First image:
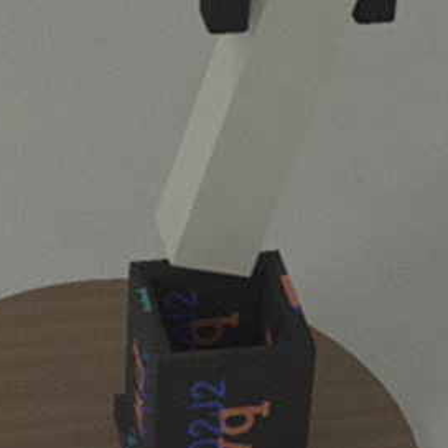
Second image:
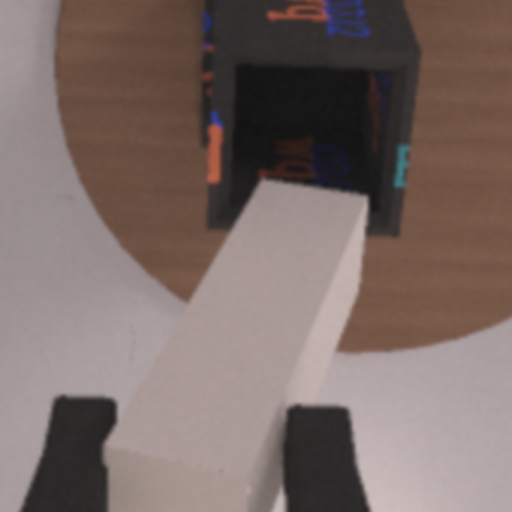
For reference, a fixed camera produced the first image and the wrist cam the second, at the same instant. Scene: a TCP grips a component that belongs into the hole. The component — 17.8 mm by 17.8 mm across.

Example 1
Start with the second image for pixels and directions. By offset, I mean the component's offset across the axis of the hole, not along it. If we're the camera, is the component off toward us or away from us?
away from us

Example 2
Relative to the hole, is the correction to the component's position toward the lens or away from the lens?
Toward the lens

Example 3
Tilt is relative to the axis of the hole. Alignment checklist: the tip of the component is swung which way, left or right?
right
